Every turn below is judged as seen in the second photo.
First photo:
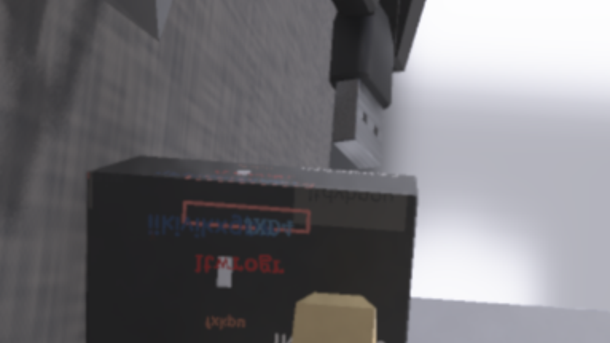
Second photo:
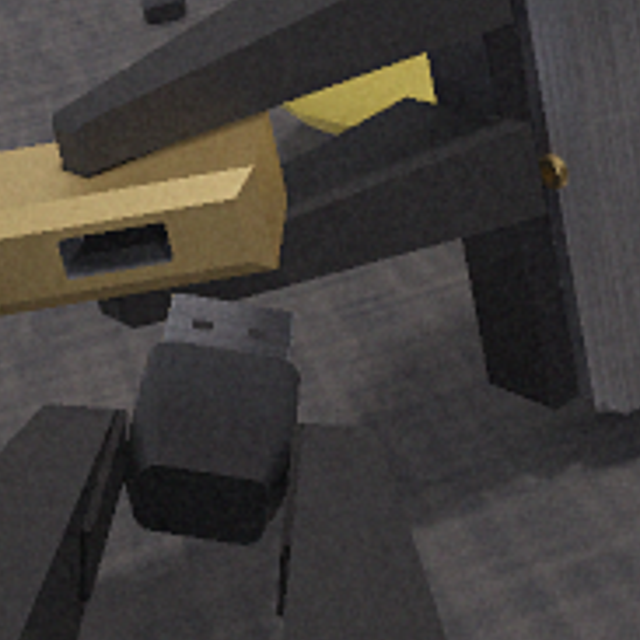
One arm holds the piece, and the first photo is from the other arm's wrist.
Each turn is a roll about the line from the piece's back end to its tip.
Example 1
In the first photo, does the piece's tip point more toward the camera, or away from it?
Toward

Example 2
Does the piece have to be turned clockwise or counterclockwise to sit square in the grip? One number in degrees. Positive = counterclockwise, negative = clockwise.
5.9
